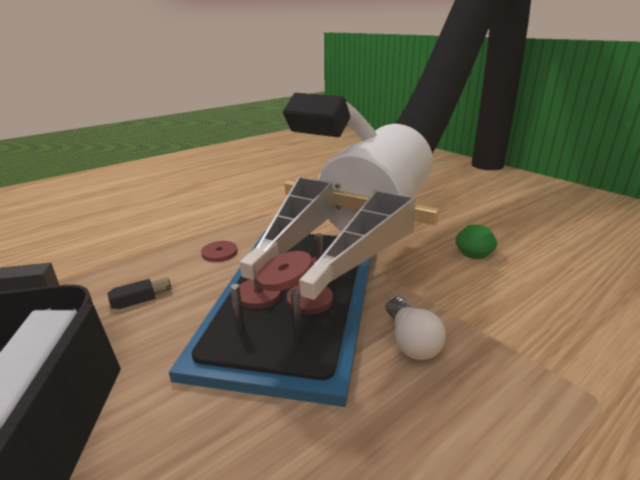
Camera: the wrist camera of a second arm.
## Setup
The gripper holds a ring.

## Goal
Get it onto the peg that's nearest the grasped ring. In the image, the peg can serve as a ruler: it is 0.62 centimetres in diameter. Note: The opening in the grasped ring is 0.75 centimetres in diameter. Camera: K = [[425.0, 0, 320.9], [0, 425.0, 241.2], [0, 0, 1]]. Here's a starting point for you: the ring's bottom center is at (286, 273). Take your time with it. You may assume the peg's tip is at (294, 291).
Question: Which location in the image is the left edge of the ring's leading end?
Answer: (259, 282)
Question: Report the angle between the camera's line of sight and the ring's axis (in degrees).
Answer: 61 degrees
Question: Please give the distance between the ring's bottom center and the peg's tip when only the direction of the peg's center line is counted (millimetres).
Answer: 19.6 mm
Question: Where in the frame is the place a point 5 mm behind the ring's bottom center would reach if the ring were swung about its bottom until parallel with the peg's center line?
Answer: (285, 267)
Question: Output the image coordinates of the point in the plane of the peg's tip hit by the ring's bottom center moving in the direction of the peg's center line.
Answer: (288, 298)
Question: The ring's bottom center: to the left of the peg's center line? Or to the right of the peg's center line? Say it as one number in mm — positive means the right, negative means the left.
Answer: -4.9
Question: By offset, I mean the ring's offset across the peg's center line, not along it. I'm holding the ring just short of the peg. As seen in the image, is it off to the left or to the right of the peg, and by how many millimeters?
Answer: To the left, 4.9 mm
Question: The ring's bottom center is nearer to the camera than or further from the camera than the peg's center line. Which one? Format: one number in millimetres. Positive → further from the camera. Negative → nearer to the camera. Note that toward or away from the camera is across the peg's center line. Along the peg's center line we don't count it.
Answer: -7.5
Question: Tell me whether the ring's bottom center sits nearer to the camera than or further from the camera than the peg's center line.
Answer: Nearer
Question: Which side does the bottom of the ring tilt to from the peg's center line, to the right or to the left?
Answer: Right
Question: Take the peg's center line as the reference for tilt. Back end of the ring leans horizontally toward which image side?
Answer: Left
